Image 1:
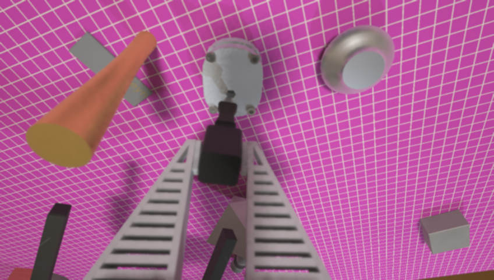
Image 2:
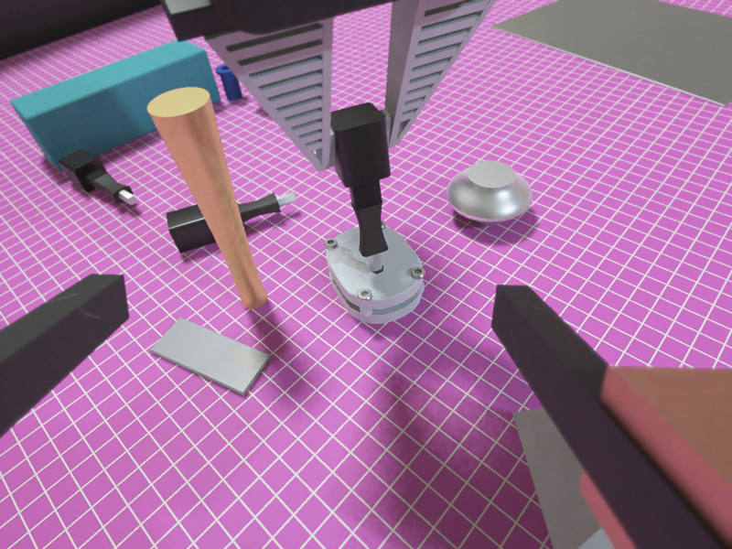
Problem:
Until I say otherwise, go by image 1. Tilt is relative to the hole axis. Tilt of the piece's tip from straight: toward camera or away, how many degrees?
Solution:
Away, 6°
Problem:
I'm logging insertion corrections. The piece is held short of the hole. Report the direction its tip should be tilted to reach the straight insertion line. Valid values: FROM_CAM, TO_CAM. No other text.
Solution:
TO_CAM
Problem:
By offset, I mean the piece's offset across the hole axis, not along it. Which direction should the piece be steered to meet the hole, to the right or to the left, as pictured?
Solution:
It should be steered to the right.
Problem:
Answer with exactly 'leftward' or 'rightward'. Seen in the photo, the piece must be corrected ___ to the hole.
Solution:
rightward
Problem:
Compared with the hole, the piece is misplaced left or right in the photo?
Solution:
Left
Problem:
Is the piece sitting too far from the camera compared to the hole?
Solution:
Yes
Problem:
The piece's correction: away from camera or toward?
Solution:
Toward the camera.
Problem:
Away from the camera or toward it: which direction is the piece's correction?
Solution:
Toward the camera.
